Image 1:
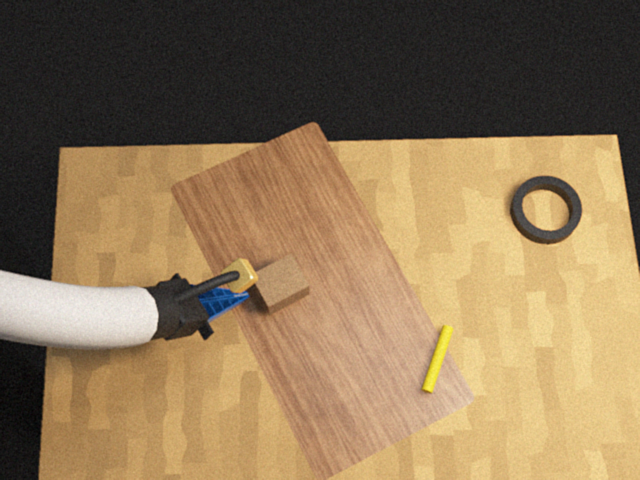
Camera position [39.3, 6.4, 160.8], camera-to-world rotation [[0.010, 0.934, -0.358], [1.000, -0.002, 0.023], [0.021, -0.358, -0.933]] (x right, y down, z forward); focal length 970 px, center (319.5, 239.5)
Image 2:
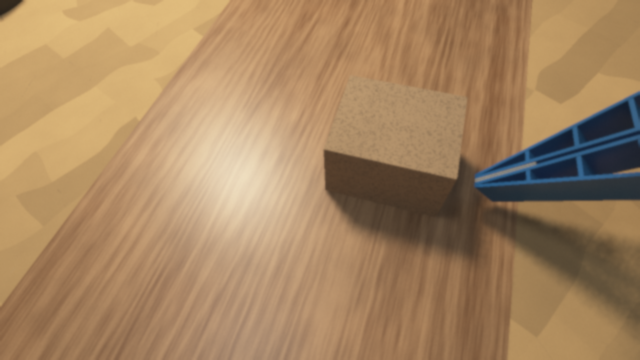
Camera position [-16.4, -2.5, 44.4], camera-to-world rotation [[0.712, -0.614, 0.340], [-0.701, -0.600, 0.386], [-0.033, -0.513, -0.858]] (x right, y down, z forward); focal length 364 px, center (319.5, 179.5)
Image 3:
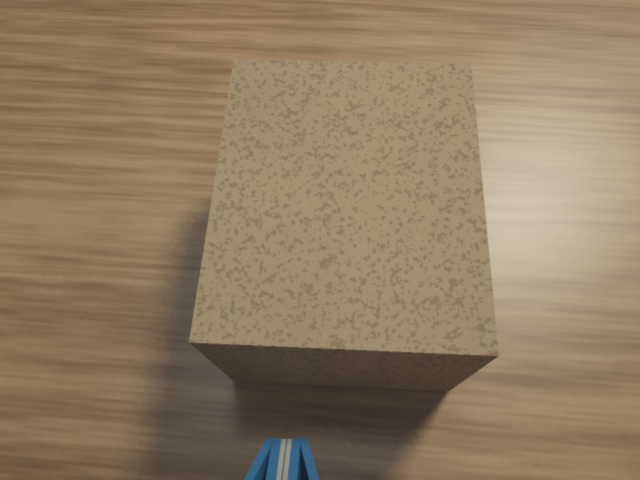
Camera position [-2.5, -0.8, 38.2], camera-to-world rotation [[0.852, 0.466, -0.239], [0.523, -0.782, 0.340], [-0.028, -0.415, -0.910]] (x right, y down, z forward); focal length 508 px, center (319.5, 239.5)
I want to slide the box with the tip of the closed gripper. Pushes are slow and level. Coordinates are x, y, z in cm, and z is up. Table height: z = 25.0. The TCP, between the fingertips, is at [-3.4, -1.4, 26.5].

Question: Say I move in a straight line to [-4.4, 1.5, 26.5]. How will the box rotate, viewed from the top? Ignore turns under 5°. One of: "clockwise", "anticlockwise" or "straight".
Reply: straight

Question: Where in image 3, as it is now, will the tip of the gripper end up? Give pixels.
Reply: [319, 333]

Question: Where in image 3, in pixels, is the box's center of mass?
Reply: [345, 231]
